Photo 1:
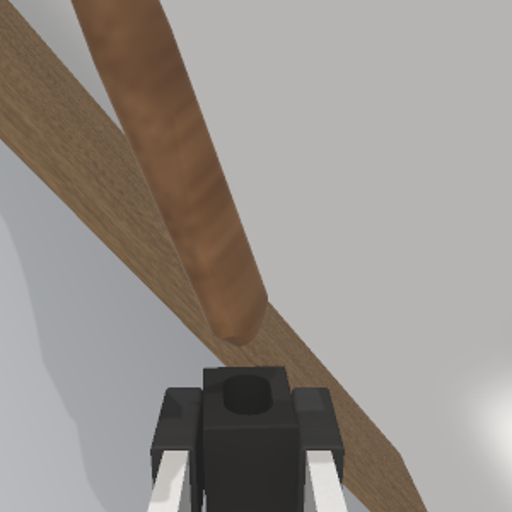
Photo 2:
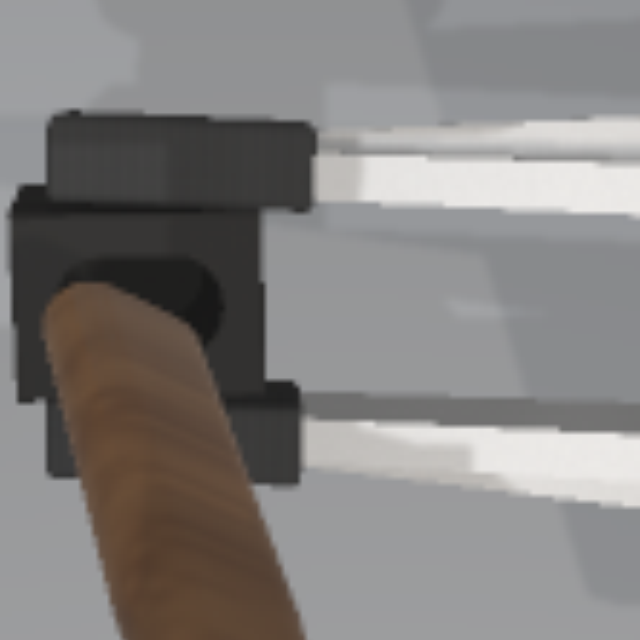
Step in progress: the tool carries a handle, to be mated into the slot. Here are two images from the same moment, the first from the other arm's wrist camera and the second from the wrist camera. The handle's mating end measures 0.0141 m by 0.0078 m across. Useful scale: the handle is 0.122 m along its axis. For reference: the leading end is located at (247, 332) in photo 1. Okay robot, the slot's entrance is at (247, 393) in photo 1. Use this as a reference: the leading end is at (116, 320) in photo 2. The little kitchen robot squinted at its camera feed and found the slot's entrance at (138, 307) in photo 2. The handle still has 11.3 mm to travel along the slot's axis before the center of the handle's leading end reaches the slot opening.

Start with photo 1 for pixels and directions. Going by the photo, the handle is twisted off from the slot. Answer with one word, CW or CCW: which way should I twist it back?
CCW
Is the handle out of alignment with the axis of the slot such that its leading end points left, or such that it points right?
right
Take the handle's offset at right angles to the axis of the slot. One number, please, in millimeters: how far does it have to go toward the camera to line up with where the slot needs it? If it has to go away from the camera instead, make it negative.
+2 mm
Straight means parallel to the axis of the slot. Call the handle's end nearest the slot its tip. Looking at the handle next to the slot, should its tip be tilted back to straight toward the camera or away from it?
Its tip should be tilted back toward the camera.
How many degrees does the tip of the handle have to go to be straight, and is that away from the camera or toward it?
7°, toward the camera
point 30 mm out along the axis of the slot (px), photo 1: (248, 231)
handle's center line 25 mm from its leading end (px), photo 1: (195, 202)
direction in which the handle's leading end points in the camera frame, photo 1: [0.32, 0.75, 0.58]
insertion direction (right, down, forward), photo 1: [0.00, 0.86, 0.51]
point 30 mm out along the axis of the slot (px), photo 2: (150, 345)
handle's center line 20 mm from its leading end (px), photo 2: (150, 431)
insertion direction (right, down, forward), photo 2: [-0.09, -0.33, 0.94]
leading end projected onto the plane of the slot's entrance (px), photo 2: (113, 307)
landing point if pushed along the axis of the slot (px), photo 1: (247, 387)
